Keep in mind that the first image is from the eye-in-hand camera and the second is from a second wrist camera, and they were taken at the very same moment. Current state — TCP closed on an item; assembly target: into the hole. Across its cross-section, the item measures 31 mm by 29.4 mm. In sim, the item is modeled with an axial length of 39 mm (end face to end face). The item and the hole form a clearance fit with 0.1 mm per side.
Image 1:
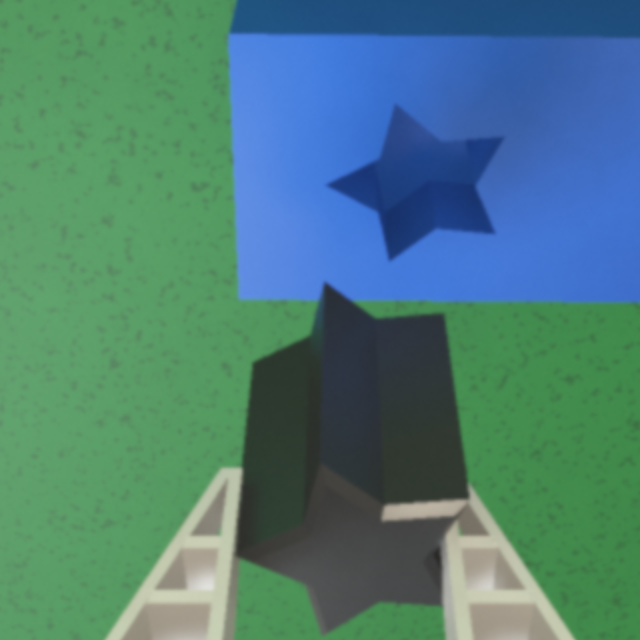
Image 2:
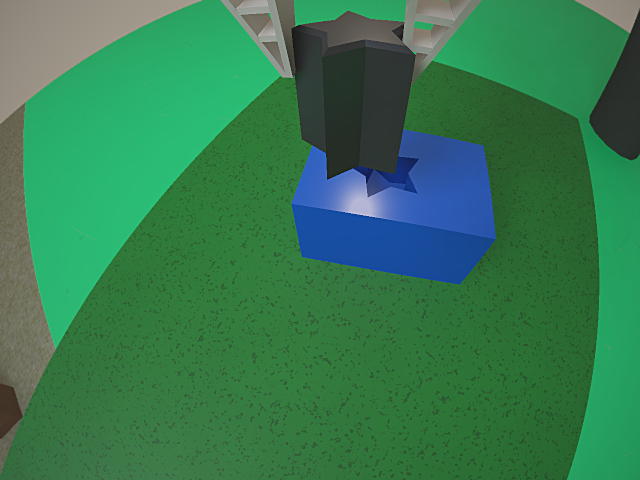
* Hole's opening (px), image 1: (422, 186)
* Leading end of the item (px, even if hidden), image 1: (356, 356)
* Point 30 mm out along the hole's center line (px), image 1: (436, 292)
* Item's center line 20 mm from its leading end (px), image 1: (359, 450)
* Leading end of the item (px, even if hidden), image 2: (353, 148)
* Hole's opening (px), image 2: (385, 169)
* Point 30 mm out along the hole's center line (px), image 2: (395, 107)
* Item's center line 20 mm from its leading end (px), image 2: (355, 93)
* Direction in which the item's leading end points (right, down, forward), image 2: [0.04, 0.52, 0.85]
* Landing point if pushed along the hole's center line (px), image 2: (351, 197)
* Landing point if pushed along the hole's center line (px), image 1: (354, 267)
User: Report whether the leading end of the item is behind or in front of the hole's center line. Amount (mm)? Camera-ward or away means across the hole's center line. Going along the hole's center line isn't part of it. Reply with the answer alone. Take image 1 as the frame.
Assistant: 15.7 mm behind
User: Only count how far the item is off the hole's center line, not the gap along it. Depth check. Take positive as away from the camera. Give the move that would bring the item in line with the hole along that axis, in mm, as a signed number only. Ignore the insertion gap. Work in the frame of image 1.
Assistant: -15.7
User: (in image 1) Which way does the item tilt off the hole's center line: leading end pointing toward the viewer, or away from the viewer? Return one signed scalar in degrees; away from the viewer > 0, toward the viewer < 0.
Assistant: 0
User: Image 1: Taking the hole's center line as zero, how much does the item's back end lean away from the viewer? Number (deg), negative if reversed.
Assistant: 0
